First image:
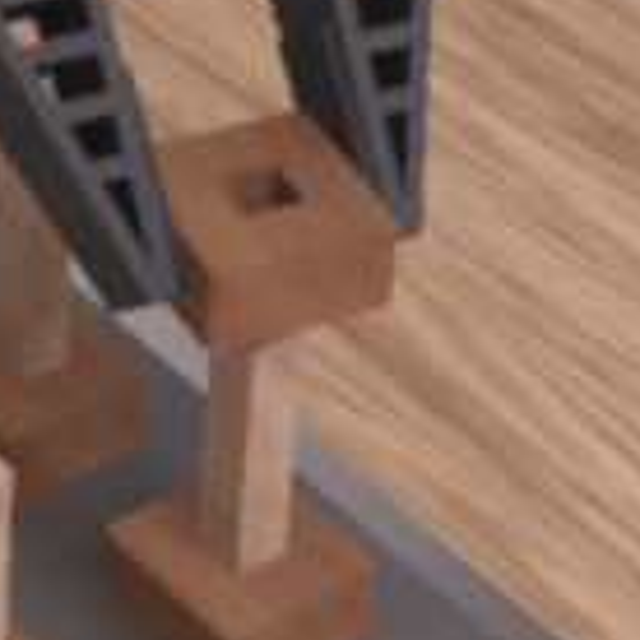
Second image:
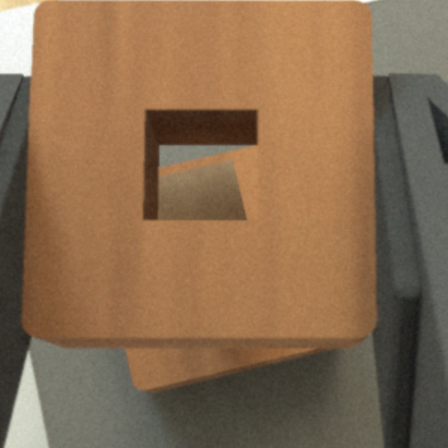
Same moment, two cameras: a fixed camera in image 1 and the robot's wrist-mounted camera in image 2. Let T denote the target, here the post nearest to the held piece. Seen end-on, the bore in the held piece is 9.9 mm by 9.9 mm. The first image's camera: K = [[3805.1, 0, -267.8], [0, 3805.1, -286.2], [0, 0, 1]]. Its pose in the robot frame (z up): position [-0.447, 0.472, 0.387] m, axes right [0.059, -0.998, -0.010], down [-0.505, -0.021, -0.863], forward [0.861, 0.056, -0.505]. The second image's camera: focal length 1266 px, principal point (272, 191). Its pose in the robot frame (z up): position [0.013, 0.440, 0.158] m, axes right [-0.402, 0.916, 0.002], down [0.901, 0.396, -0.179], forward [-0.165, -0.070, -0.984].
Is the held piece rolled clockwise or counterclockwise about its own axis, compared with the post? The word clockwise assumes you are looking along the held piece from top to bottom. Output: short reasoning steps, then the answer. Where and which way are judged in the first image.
Across its bottom, its midline runs from (158, 291) to (344, 245)
Matched to the post, that would run from (172, 305) to (330, 231)
So it's rolled about 14° clockwise
=> clockwise
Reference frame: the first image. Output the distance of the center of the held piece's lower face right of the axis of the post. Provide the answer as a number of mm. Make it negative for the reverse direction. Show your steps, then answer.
Bottom at (252, 268), post at (257, 324)
Gap along the axis ≈ 10.9 mm
Pushed straight on, it lands at (248, 326)
Its miss has a component of 9.1 px left
Scale that way ≈ 6.85 px/mm
Offset = 9.1 / 6.85 = 1.3 mm
=> -1.3
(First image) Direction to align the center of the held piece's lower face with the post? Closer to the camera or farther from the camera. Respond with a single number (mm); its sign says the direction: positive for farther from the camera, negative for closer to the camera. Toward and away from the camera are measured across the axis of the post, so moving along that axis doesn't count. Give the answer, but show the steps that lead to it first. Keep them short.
Bottom at (252, 268), post at (257, 324)
Gap along the axis ≈ 10.9 mm
Pushed straight on, it lands at (248, 326)
Its miss has a component of 2.9 px closer to the camera
Scale that way ≈ 4.32 px/mm
Offset = 2.9 / 4.32 = 0.7 mm
=> 0.7
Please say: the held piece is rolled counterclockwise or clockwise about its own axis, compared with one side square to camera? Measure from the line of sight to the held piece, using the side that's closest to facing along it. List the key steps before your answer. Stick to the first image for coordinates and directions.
Across its bottom, its midline runs from (158, 291) to (344, 245)
Square to the camera, that would run from (148, 257) to (357, 278)
So it's rolled about 30° counterclockwise
=> counterclockwise
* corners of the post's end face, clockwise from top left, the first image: (212, 319), (260, 296), (302, 329), (254, 353)
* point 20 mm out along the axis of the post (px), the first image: (265, 216)
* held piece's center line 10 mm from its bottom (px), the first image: (256, 213)
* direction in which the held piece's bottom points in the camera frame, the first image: [0.01, 0.86, 0.51]
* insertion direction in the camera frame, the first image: [0.01, 0.86, 0.51]
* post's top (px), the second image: (199, 211)
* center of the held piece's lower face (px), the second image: (208, 194)
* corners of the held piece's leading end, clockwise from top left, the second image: (60, 47), (360, 47), (364, 348), (50, 348)
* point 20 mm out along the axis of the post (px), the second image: (188, 176)
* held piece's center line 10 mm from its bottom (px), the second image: (203, 174)
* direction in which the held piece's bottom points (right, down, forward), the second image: [0.00, 0.18, 0.98]
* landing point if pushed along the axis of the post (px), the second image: (213, 212)
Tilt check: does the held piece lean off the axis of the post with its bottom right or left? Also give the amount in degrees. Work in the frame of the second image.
0°
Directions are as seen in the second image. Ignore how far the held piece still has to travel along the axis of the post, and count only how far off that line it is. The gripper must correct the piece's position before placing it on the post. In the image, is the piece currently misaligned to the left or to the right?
To the right
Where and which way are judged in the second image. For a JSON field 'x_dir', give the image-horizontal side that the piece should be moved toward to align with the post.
left
